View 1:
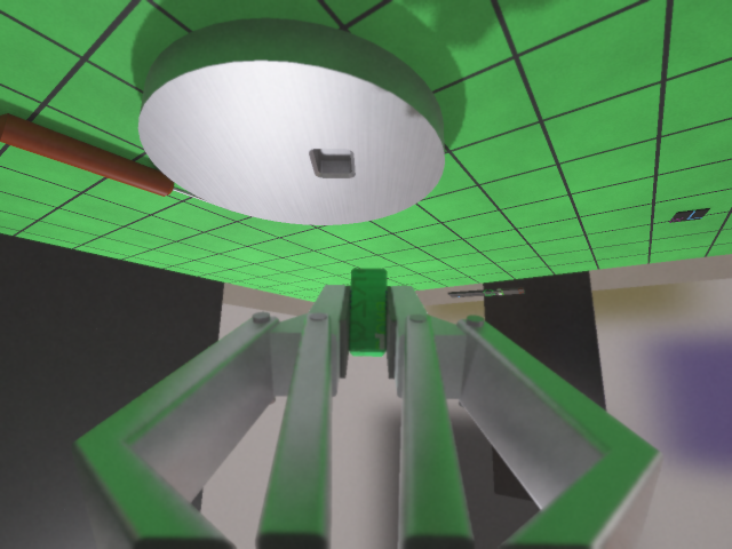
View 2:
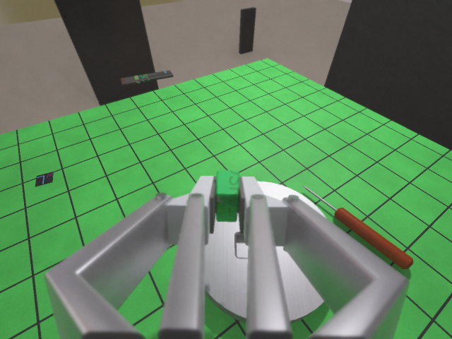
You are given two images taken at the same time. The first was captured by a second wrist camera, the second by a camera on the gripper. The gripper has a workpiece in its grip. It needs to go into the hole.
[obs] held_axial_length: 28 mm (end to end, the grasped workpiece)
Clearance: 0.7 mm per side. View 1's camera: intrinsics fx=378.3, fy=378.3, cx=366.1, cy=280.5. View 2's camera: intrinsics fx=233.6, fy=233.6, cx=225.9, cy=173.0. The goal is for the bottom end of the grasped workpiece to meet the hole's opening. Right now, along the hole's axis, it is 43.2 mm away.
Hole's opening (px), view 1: [333, 164]
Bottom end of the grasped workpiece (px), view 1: [369, 274]
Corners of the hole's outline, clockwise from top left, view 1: [311, 150], [349, 151], [352, 176], [318, 176]
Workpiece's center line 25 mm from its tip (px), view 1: [367, 344]
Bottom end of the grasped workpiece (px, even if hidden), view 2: [226, 210]
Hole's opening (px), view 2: [245, 244]
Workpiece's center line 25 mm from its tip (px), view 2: [227, 185]
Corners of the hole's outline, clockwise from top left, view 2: [236, 233], [253, 233], [255, 256], [236, 256]
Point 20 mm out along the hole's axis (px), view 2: [247, 231]
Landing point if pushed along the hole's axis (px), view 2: [226, 242]
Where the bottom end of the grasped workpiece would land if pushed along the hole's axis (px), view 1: [370, 167]

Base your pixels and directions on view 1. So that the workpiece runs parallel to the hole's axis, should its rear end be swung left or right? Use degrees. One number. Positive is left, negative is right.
-0.8

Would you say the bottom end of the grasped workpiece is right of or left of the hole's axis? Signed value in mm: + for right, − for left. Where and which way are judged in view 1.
+15

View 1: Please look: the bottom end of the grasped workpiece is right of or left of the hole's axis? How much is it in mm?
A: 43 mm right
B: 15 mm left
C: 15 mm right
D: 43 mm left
C

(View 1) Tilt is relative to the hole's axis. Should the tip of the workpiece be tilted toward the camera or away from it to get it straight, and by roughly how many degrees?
Toward the camera, 3.1°
